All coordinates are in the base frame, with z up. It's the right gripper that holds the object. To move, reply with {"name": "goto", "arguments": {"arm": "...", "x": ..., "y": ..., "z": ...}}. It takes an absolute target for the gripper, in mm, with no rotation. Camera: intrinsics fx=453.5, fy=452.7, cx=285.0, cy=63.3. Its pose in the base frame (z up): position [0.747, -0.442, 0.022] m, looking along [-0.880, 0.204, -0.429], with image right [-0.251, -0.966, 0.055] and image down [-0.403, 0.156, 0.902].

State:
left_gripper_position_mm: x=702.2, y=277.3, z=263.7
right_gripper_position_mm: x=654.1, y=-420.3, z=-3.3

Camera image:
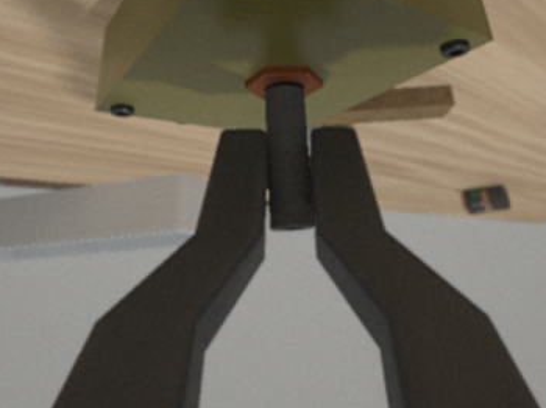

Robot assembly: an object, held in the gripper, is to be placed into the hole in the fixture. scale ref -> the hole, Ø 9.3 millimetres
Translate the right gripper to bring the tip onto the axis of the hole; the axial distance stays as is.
{"name": "goto", "arguments": {"arm": "right", "x": 654.1, "y": -420.3, "z": -3.3}}
